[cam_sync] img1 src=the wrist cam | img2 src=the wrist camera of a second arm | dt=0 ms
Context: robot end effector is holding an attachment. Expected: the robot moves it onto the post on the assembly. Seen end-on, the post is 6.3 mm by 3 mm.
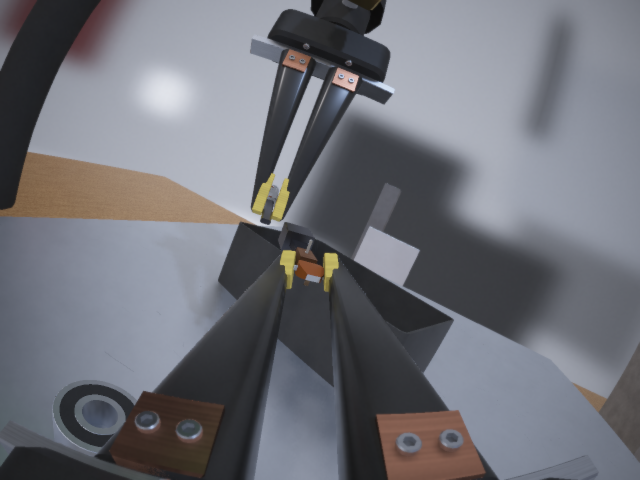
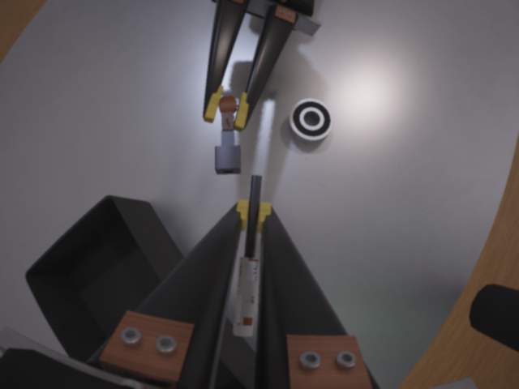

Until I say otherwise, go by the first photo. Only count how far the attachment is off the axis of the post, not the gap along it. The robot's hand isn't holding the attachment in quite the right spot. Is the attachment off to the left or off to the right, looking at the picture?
It's off to the right.

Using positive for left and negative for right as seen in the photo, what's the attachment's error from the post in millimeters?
-16.4 mm

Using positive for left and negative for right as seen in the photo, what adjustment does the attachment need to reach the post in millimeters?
+16.4 mm

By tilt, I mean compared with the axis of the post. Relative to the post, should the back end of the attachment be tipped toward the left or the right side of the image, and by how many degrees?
Toward the left side, 8 degrees

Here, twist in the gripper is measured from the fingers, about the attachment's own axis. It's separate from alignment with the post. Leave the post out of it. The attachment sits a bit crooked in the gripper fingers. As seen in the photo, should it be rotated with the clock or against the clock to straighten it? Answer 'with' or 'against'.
against

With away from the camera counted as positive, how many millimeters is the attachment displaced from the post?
6.3 mm
